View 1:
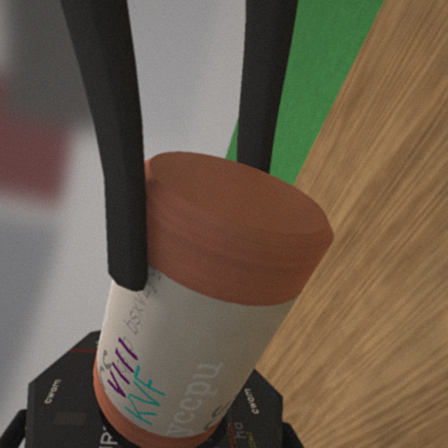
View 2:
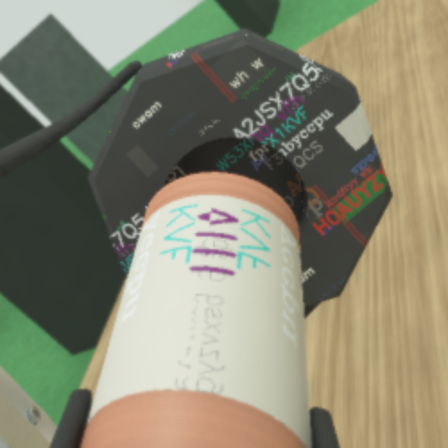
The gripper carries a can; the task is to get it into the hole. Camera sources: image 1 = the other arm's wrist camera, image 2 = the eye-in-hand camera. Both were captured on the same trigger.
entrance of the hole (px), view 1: (164, 396)
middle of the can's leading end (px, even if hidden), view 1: (158, 377)
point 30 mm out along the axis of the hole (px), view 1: (169, 300)
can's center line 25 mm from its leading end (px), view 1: (183, 315)
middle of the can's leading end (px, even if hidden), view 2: (221, 225)
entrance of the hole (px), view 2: (234, 209)
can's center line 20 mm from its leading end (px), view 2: (213, 301)
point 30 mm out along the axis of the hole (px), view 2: (238, 276)
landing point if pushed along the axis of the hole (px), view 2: (221, 210)
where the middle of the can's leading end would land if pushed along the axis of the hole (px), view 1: (157, 403)
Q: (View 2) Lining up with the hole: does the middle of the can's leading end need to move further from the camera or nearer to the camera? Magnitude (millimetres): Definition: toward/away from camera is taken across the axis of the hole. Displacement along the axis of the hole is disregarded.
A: 0.2 mm nearer
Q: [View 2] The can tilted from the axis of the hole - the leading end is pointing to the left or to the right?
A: right
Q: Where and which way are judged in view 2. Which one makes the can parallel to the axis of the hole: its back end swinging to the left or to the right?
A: right
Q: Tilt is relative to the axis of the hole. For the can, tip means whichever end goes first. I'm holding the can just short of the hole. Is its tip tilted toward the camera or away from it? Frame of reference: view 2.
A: Toward the camera.
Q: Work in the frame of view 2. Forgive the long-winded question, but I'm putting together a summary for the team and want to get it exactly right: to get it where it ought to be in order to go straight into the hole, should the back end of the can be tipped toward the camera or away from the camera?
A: Toward
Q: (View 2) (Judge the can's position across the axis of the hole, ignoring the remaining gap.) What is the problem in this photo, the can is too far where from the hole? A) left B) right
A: A
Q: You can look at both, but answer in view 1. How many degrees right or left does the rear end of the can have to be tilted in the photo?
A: 12° left.
